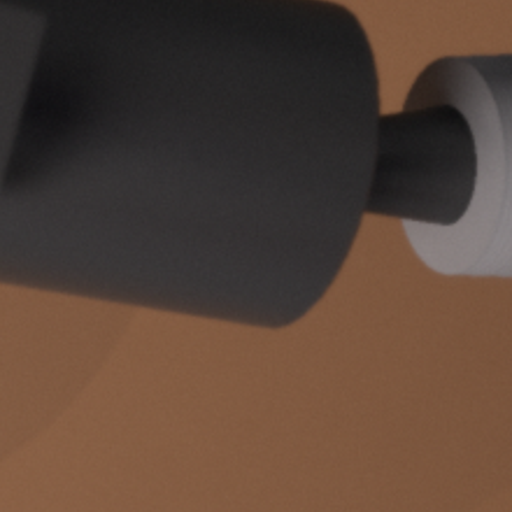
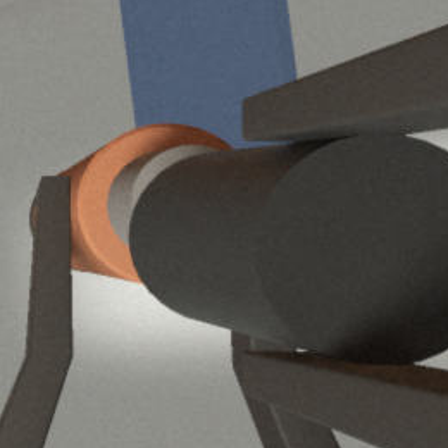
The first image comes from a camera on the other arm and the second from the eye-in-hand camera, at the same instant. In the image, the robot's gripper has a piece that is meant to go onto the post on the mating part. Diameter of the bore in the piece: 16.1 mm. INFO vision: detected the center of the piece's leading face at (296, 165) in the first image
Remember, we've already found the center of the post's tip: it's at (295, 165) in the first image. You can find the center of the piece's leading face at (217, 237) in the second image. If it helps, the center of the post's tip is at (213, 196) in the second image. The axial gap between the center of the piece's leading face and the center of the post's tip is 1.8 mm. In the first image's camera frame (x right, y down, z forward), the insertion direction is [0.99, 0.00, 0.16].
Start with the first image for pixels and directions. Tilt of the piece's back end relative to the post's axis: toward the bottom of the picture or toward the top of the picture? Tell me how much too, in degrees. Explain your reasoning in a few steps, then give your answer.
Leading end at (296, 165)
10 mm back along its center line: (134, 133)
If it were straight, that would be at (130, 165)
The difference has a component of 31.8 px toward the top of the picture
At about 17.62 px/mm, that's 31.8 / 17.62 = 1.8 mm
Its back end leans asin(1.8 / 10) = 10° that way, so its leading end points toward the bottom of the picture
So: 10 degrees up
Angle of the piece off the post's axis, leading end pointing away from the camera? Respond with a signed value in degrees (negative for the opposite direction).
2
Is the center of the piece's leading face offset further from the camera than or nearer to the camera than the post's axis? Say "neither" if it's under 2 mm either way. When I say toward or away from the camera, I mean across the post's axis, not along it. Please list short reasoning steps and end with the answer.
The first image: leading end at (296, 165), post at (295, 165)
The second image: leading end at (217, 237), post at (213, 196)
Let g be the gap along the axis, d the offset away from the first image's camera, and s the offset downward in the first image
s ≈ 0.0 mm
In the first image it looks -0.1 mm out along the axis: 0.92 g + 0.38 d = -0.1
In the second image it looks 4.5 mm across the axis (down is positive): -0.98 d - 0.2 s = 4.5
Solving: g = 1.8 mm, d = -4.6 mm
So: Nearer
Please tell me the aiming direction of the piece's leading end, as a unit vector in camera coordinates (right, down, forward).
[0.96, 0.18, 0.20]
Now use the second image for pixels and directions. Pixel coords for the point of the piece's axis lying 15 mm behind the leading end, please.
(289, 243)
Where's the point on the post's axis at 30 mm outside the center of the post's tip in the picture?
(305, 180)
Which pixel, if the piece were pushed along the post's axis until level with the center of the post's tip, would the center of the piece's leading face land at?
(213, 237)
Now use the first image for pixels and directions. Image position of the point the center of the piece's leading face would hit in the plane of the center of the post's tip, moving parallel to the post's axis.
(326, 165)
